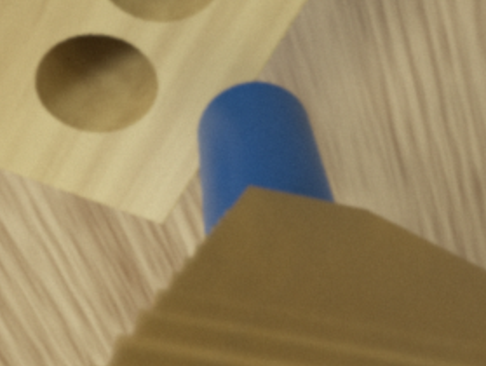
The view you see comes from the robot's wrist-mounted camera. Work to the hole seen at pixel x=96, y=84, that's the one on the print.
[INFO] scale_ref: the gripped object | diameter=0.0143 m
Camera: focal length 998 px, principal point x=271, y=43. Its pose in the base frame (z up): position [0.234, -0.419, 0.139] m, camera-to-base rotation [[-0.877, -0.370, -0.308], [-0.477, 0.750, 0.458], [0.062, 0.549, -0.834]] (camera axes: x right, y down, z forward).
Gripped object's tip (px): x=253, y=131
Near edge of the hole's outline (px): x=95, y=33
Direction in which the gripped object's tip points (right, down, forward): [-0.10, -0.38, 0.92]
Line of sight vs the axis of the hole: 36 degrees
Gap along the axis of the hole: 1.4 mm
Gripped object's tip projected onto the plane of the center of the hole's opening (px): x=253, y=124
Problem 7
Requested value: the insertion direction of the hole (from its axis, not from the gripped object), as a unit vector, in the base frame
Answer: [0.00, 0.00, -1.00]
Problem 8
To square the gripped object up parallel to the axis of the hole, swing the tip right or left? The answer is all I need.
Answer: Right
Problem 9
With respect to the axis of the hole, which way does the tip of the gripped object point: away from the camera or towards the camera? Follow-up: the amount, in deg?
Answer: Away, 11 degrees
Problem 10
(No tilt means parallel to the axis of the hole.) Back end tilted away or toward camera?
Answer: toward
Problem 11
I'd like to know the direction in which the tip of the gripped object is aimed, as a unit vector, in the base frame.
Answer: [-0.05, 0.19, -0.98]
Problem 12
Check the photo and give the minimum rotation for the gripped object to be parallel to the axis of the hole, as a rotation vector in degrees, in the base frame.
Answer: [-11, -3, 0]
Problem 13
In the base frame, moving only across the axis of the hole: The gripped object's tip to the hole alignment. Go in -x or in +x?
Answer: +x
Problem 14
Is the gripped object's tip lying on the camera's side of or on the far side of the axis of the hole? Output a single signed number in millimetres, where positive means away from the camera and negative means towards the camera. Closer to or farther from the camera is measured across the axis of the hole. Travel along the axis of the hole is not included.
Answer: 5.6
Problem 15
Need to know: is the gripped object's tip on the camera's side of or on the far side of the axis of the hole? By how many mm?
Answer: Far side, 5.6 mm
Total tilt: 11 degrees
